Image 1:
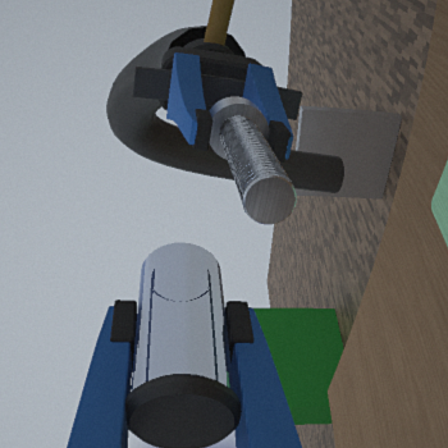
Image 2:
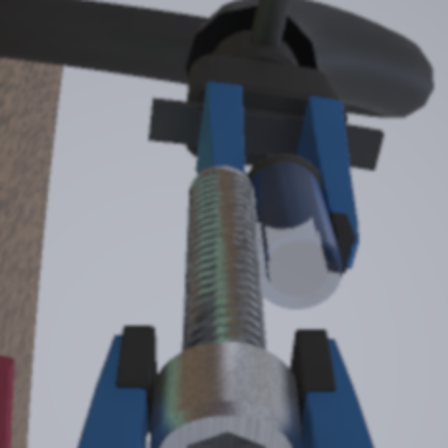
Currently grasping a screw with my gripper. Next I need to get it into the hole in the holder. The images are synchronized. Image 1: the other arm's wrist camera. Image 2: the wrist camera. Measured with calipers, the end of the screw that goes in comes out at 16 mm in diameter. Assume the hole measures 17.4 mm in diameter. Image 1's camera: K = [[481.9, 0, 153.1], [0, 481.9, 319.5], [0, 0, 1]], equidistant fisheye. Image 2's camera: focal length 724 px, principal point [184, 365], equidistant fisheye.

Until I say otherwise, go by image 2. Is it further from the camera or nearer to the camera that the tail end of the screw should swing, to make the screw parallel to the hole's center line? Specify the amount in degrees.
nearer, 5.7°
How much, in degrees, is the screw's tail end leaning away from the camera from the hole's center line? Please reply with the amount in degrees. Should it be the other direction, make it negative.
5.7
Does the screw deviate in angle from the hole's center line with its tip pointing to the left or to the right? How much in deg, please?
right, 0.9°
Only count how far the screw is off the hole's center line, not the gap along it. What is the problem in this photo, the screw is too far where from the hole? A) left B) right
A
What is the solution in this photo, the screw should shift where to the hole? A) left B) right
B
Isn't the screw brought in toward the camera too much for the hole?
Yes
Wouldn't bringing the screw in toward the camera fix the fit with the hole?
No
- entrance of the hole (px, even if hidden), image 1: [180, 275]
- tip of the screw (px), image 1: [270, 201]
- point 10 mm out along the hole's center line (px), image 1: [180, 254]
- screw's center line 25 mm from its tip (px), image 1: [255, 168]
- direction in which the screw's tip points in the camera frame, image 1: [-0.02, 0.63, -0.78]
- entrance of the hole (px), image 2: [298, 273]
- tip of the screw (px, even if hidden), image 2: [220, 192]
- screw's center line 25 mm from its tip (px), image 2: [222, 254]
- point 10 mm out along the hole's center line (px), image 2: [302, 294]
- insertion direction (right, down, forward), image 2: [0.03, -0.64, 0.77]
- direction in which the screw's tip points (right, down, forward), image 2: [0.03, -0.71, 0.70]
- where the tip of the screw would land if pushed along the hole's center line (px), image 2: [220, 183]
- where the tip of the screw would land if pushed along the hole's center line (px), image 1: [273, 211]
